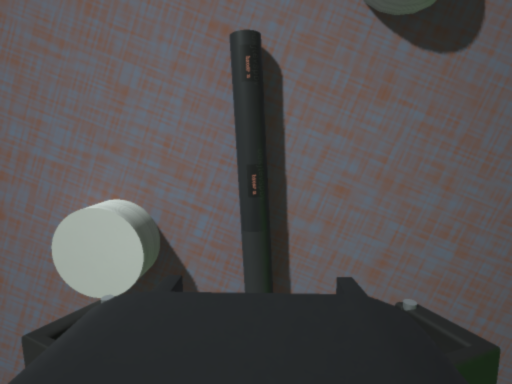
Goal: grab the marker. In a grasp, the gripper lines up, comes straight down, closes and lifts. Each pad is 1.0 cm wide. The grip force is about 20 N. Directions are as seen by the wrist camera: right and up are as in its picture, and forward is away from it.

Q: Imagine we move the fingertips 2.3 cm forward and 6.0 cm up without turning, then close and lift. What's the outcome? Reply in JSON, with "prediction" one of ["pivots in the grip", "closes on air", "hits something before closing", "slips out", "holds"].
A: {"prediction": "holds"}

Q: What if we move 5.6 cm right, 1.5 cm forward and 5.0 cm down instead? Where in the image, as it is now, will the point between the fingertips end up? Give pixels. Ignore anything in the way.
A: [368, 375]
